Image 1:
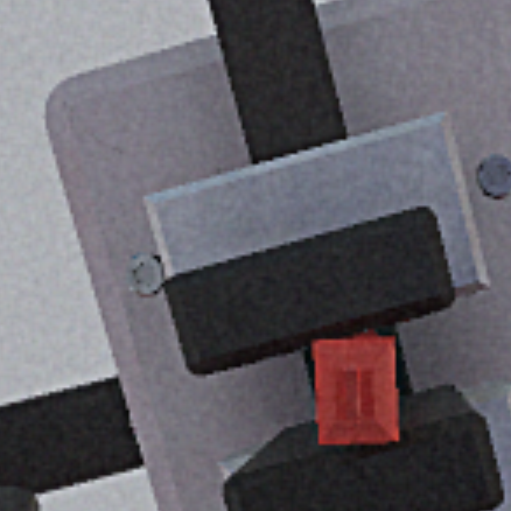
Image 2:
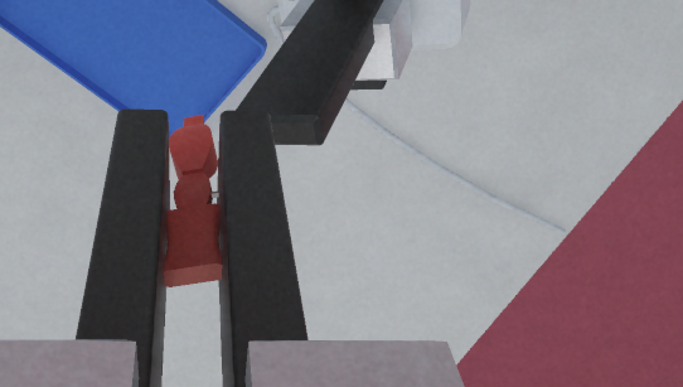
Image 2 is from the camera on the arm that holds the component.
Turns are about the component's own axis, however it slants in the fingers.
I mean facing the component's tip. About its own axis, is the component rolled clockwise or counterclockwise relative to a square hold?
clockwise

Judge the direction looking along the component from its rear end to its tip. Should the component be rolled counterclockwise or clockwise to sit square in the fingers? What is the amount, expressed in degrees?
12.2° clockwise

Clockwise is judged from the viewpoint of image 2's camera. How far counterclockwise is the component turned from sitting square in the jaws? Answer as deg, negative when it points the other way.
12.2
